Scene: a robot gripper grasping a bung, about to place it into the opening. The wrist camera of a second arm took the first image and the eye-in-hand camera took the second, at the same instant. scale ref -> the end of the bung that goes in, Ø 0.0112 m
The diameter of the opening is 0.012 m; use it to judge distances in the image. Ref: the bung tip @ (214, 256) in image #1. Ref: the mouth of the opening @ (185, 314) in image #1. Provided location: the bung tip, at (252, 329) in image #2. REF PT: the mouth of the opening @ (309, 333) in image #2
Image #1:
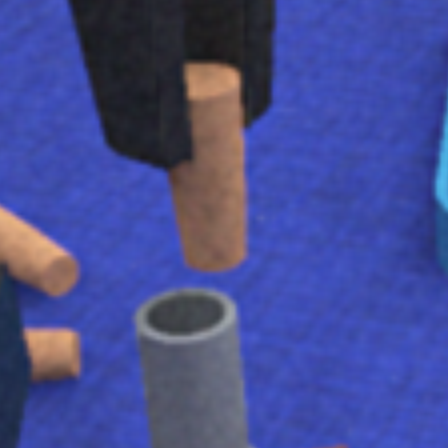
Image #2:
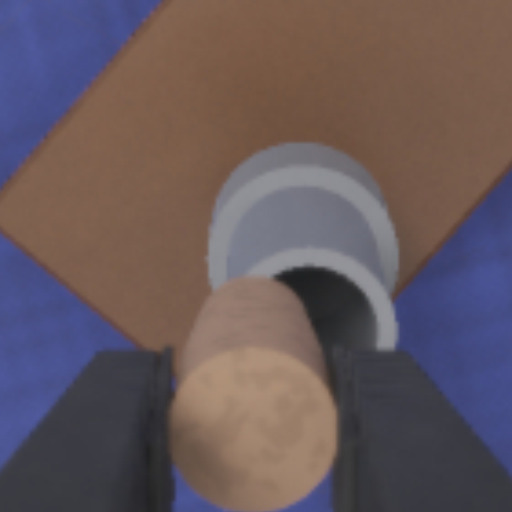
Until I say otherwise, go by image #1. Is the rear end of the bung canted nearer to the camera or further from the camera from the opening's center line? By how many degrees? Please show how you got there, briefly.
If it were straight, the bung would be seen about 60° from end-on
It's seen about 60° from end-on
Its rear end leans 60 - 60 = 0°
Final answer: 0°
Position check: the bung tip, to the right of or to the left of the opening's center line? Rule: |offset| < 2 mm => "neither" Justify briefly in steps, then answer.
Tip at (214, 256), opening at (185, 314)
Gap along the axis ≈ 8.5 mm
Pushed straight in, it lands at (219, 304)
Its miss has a component of 34.6 px to the right
Scale that way ≈ 6.7 px/mm
Offset = 34.6 / 6.7 = 5.2 mm
Final answer: right
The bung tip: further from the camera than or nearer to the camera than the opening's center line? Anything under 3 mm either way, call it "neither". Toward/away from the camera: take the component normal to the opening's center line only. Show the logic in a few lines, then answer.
Image #1: tip at (214, 256), opening at (185, 314)
Image #2: tip at (252, 329), opening at (309, 333)
Let g be the gap along the axis, d the offset away from image #1's camera, and s the offset to the right in image #1
s ≈ 5.2 mm
In image #1 it looks 8.1 mm out along the axis: 0.85 g + 0.53 d - 0.01 s = 8.1
In image #2 it looks -4.6 mm across the axis (right is positive): -0.77 d - 0.64 s = -4.6
Solving: g = 8.6 mm, d = 1.7 mm
Final answer: neither
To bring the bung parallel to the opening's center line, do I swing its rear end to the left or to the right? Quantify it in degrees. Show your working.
Tip at (214, 256)
20 mm back along its center line: (202, 136)
If it were straight, that would be at (203, 136)
The difference has a component of 0.5 px to the left
At about 7.04 px/mm, that's 0.5 / 7.04 = 0.1 mm
Its rear end leans asin(0.1 / 20) = 0° that way
Final answer: 0°
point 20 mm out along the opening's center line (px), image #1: (173, 197)
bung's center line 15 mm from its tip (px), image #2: (252, 377)
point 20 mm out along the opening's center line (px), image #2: (314, 397)
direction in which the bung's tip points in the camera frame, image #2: [0.00, -0.14, 0.99]
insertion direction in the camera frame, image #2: [0.01, -0.14, 0.99]
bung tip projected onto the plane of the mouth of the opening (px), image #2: (253, 305)
